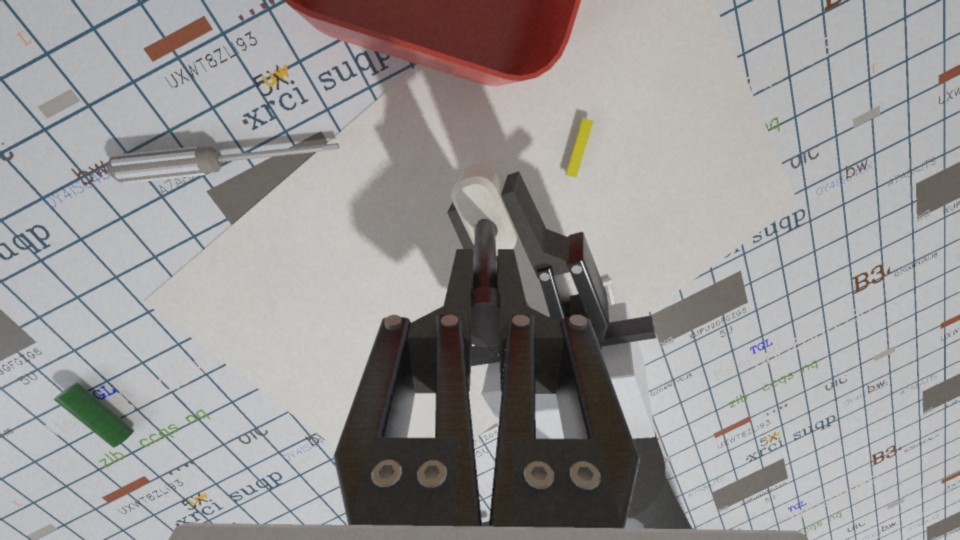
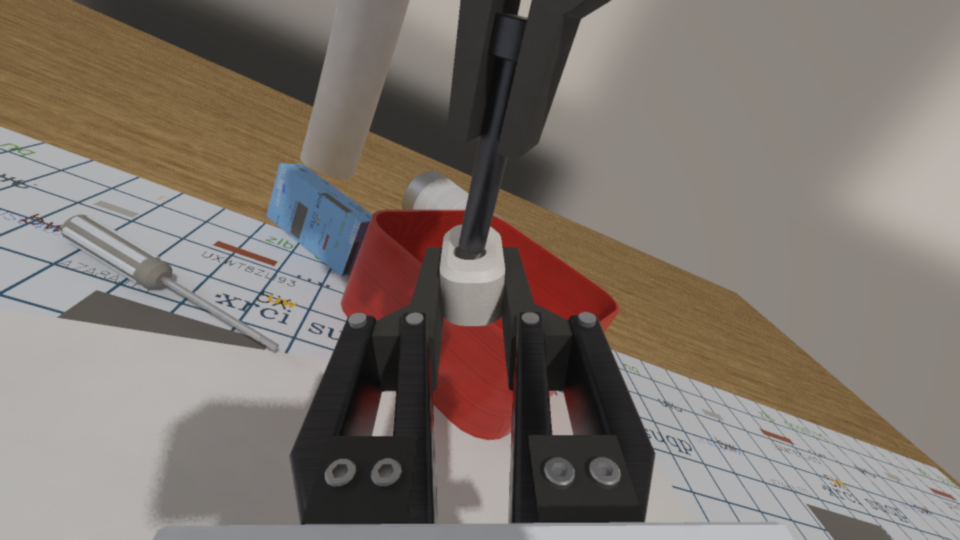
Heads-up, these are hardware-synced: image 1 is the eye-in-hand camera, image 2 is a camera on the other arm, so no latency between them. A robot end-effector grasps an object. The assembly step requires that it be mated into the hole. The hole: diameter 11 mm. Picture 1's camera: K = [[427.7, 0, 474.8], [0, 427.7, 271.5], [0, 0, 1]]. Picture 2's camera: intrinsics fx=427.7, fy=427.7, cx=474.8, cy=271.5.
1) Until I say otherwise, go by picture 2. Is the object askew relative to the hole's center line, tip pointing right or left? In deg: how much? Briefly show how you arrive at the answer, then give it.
Tip at [471, 247]
50 mm back along its center line: [507, 85]
If it were straight, that would be at [470, 80]
The difference has a component of 36.5 px right
At about 3.79 px/mm, that's 36.5 / 3.79 = 9.6 mm
Its rear end leans asin(9.6 / 50) = 11° that way, so its tip points left
Answer: Left, 11 degrees
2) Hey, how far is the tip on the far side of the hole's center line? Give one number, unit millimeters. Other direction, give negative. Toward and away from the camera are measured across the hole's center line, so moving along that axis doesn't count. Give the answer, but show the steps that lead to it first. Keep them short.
Picture 2: tip at [471, 247], hole at [469, 251]
Picture 1: tip at [485, 228], hole at [485, 230]
Let g be the gap along the axis, d the offset away from picture 2's camera, and s the offset to the right in picture 2
s ≈ 0.6 mm
In picture 2 it looks 1.4 mm out along the axis: 0.88 g + 0.47 d = 1.4
In picture 1 it looks -0.7 mm out along the axis: 0.52 g - 0.63 d - 0.58 s = -0.7
Solving: g = 0.9 mm, d = 1.3 mm
Answer: 1.3
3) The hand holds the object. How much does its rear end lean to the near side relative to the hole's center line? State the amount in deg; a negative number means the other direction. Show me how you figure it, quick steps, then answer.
If it were straight, the object would be seen about 62° from end-on
It's seen about 60° from end-on
Its rear end leans 62 - 60 = 2° to the near side, so its tip points to the far side
Answer: 2
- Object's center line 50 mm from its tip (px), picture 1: [485, 296]
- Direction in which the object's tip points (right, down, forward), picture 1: [0.02, -0.54, 0.84]
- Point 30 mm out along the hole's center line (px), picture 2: [469, 160]
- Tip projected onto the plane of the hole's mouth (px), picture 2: [471, 250]
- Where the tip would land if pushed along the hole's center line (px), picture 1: [485, 227]
